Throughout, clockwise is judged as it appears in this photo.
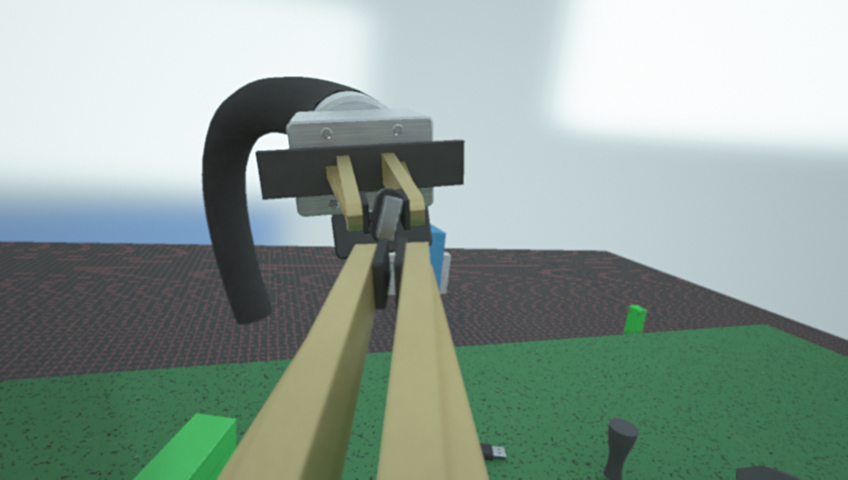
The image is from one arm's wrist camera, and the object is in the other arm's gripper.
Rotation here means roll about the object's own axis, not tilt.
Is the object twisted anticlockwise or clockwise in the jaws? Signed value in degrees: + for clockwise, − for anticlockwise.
+18

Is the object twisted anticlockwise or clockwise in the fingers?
clockwise
